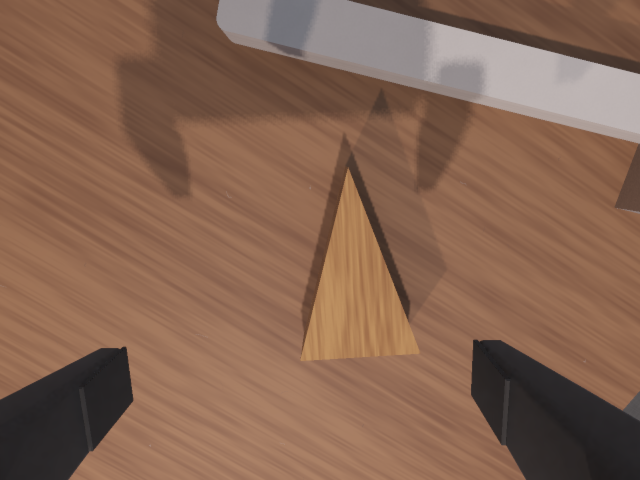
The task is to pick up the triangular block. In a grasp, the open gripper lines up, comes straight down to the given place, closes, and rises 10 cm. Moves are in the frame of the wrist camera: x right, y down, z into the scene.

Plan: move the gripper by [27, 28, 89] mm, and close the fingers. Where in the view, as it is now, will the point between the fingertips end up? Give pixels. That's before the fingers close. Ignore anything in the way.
[362, 370]

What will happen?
The fingers miss it, and close on air.

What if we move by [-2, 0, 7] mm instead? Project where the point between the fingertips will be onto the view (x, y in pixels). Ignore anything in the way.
[293, 362]

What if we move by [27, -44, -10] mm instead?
[396, 217]

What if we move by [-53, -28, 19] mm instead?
[144, 271]

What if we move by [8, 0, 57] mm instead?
[324, 328]
